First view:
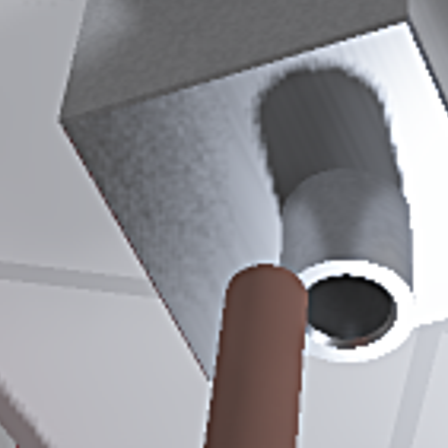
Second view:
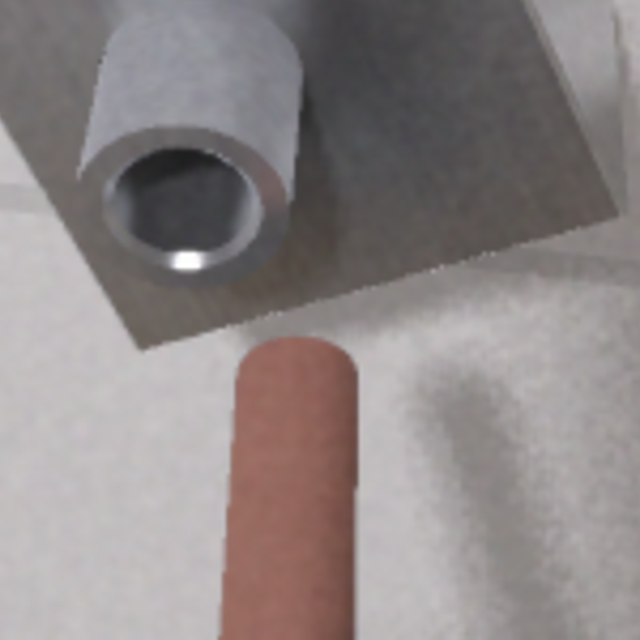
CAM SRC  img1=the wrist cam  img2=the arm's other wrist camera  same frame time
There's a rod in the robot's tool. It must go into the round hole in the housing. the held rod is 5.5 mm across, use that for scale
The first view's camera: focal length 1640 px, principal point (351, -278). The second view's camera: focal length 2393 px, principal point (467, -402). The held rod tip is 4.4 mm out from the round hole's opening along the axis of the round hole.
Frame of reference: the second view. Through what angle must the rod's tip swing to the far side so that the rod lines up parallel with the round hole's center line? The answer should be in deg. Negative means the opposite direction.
4
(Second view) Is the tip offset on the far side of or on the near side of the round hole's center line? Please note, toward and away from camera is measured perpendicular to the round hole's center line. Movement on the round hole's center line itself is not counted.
far side
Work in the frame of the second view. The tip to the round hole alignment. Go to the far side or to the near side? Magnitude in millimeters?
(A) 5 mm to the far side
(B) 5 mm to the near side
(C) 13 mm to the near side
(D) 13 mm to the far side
B
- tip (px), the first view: (266, 297)
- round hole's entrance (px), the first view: (346, 312)
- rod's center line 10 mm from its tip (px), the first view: (254, 412)
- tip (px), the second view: (297, 377)
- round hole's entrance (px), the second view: (182, 208)
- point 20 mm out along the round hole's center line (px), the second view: (126, 577)
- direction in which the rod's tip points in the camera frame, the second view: [-0.03, -0.54, 0.84]
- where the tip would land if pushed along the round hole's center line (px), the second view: (303, 305)
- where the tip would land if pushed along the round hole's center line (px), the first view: (269, 248)
